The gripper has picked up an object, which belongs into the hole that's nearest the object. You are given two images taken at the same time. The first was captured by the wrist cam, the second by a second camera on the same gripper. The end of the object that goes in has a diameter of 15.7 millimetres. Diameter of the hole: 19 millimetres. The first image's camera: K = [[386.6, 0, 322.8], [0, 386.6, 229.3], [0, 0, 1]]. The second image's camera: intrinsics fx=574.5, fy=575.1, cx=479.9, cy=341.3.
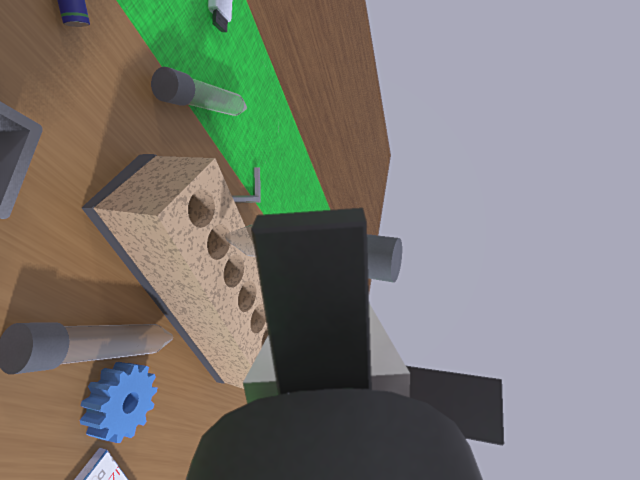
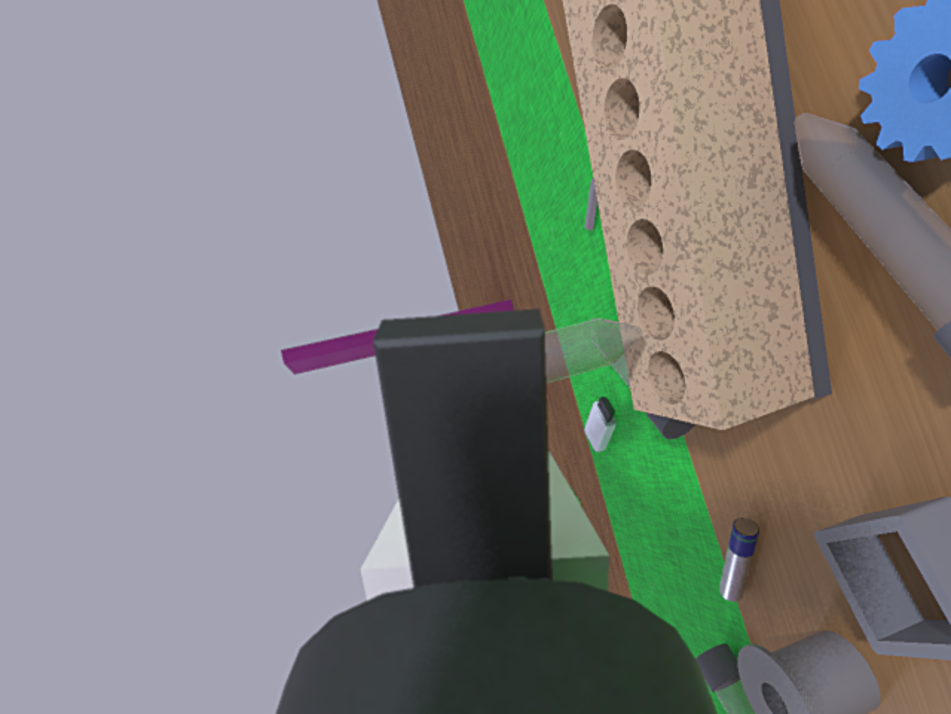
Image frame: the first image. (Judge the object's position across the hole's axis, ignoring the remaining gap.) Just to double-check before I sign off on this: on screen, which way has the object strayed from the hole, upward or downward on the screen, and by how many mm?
Upward, 3.2 mm
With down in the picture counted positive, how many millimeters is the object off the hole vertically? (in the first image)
-3.2 mm
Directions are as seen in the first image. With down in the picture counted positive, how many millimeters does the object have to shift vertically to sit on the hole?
3.2 mm
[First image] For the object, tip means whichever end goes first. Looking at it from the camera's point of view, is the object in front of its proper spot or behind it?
front
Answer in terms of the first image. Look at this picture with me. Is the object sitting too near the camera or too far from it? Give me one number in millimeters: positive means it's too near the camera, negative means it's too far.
+3.6 mm
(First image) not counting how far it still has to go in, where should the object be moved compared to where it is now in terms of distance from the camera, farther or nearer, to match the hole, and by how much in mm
farther, 3.6 mm
